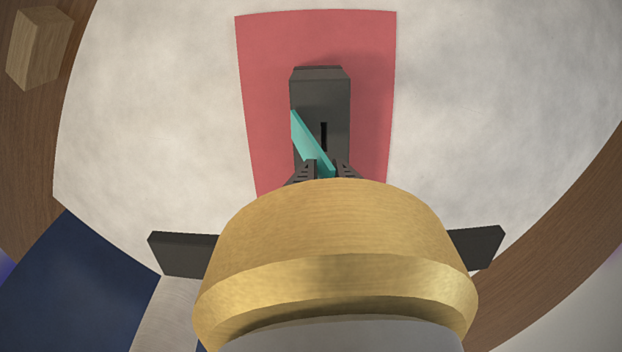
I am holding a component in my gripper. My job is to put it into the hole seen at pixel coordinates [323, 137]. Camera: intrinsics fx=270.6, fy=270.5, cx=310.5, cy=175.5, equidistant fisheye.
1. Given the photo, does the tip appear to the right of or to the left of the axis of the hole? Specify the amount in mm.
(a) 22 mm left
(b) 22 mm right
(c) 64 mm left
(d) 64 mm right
a

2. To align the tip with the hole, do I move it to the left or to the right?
right

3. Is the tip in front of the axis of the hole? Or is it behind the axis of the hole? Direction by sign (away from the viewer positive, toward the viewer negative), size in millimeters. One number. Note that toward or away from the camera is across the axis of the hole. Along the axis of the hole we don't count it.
-11

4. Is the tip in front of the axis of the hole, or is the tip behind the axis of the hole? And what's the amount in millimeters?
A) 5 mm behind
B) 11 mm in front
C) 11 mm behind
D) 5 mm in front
B

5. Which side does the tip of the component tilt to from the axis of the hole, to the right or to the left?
left

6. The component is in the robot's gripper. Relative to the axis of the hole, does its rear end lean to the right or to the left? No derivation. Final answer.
right

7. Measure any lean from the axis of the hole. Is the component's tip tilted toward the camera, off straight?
Yes.

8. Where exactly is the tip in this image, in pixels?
(292, 124)

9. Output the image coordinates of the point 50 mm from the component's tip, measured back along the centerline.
(316, 162)

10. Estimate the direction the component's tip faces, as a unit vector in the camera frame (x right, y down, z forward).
[-0.30, -0.56, 0.77]

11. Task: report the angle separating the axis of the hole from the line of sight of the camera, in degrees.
22.0°

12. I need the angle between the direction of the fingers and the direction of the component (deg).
18.8°

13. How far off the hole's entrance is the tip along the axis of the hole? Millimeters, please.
4 mm

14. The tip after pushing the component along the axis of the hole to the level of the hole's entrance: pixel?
(293, 122)

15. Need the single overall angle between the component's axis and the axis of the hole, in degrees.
18.8°
